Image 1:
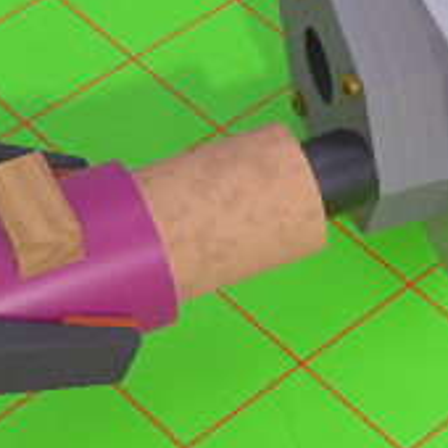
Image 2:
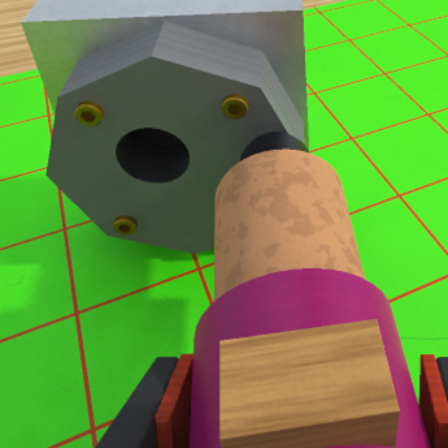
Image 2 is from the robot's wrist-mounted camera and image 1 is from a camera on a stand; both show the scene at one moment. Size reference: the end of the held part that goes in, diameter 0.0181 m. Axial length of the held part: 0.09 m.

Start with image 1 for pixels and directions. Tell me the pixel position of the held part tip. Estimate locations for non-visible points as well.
[364, 162]

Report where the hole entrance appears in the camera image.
[318, 65]

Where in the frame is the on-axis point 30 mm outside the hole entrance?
[192, 98]

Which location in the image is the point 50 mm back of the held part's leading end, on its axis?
[150, 239]

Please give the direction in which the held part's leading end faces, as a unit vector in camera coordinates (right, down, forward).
[0.88, -0.34, 0.34]

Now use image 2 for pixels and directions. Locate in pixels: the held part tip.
[274, 154]

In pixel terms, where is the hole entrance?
[153, 156]

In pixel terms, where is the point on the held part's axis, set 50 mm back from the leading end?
[294, 325]

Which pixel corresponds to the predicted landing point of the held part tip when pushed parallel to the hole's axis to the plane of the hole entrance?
[274, 152]

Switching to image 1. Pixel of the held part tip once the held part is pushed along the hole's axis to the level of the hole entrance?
[367, 161]

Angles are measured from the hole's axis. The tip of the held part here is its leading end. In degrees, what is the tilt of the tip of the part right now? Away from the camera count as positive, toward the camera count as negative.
+3.0°

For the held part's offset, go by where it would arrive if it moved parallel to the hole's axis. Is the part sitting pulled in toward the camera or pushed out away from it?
Pulled in toward the camera, 20.3 mm.

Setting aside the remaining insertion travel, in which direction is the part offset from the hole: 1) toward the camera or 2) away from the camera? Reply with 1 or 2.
1

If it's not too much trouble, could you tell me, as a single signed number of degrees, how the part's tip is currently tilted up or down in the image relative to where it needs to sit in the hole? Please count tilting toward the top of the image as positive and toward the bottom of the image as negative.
+4.0°

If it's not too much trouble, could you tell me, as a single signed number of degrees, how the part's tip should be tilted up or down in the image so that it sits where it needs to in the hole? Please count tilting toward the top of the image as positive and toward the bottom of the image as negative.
-4.0°
